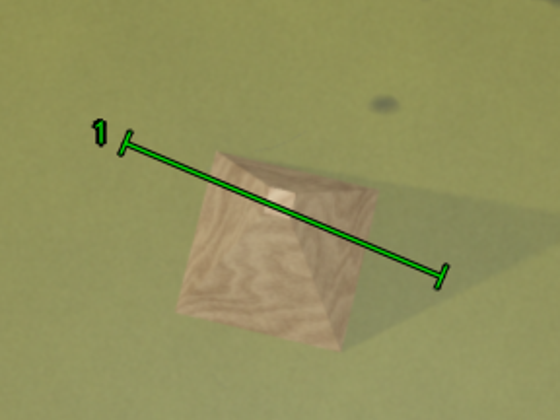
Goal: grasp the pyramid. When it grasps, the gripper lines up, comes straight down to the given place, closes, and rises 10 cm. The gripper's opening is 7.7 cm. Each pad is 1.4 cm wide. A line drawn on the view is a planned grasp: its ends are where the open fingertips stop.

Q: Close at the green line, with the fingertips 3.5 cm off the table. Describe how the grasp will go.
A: It's held firmly, and lifts cleanly.
